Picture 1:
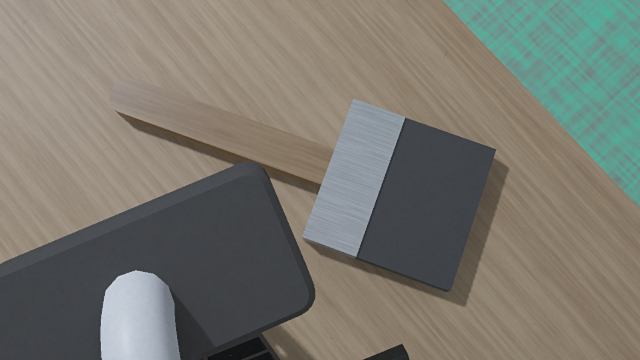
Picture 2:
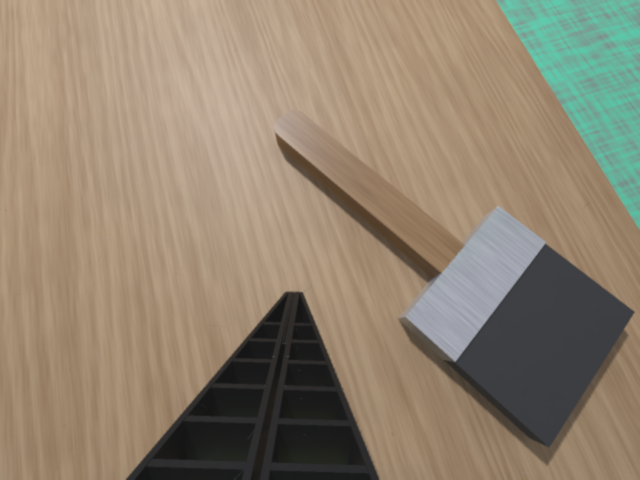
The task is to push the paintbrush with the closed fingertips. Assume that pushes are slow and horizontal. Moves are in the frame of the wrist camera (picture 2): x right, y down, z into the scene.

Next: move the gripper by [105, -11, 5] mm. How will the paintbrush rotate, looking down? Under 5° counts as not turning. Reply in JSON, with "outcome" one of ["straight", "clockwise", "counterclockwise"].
{"outcome": "counterclockwise"}
